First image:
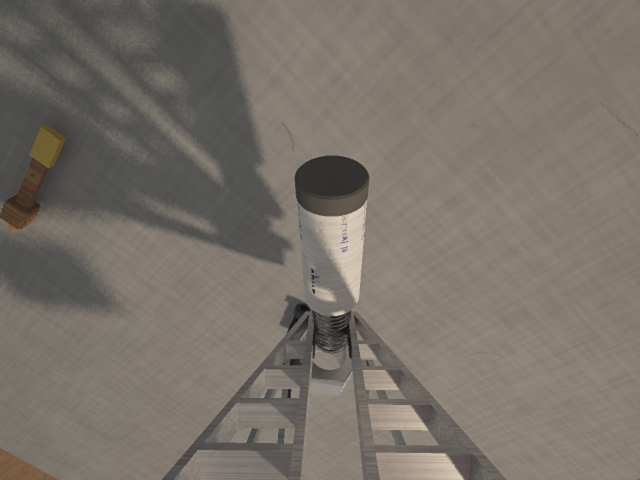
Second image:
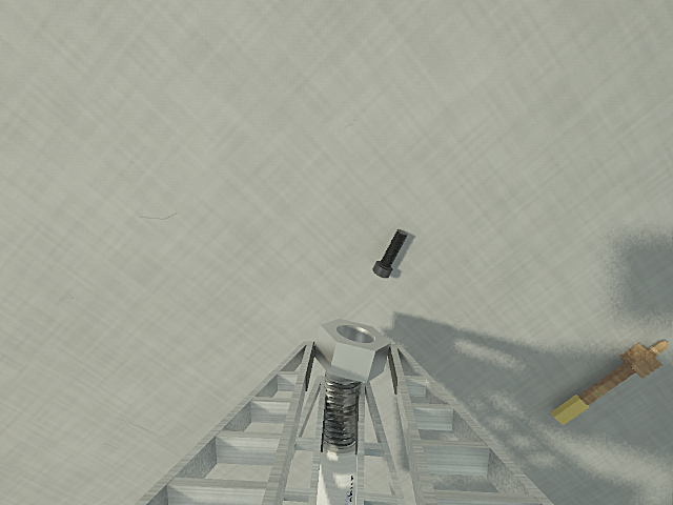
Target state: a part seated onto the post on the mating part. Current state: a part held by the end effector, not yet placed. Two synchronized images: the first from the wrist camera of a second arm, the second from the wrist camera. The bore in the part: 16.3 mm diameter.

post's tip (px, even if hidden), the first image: (331, 338)
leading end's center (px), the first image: (327, 352)
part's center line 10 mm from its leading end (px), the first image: (324, 363)
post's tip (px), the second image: (343, 372)
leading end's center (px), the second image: (347, 364)
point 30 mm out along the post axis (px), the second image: (347, 304)
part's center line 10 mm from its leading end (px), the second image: (353, 341)
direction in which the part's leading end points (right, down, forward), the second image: [-0.23, 0.95, 0.20]
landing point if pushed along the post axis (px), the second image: (347, 377)
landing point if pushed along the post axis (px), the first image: (327, 345)

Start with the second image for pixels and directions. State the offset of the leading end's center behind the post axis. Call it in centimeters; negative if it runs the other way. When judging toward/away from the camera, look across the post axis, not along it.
-0.37

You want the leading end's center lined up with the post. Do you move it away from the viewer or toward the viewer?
away

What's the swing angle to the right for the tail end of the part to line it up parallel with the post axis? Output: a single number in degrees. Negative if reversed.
-10

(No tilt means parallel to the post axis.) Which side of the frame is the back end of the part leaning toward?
Right
